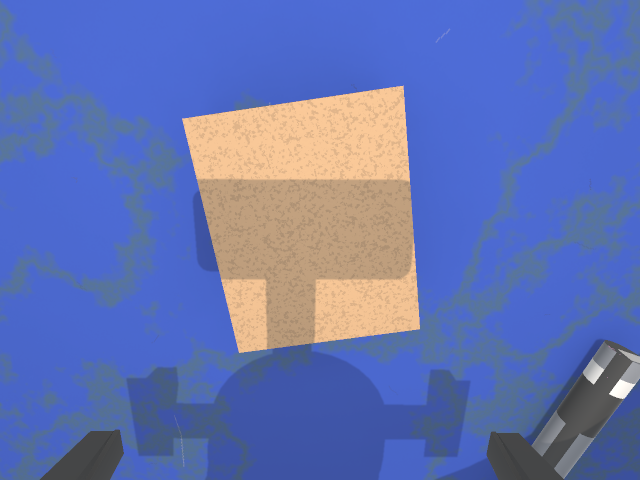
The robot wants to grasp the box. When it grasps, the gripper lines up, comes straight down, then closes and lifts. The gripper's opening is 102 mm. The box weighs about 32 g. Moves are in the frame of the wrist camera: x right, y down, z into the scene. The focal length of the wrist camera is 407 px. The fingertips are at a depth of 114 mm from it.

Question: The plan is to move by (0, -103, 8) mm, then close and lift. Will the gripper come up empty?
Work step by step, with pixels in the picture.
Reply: Open fingertips: (136, 77) and (478, 86)
Their height above the table: 14 mm
Way in: clear.
The fingers overlap it by 14 mm from their tips.
They meet a corner or a slope.
That's too steep for friction to hold.
Answer: Yes

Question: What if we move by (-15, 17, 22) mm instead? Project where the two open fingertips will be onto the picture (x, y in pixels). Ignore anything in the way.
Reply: (109, 460) and (416, 461)
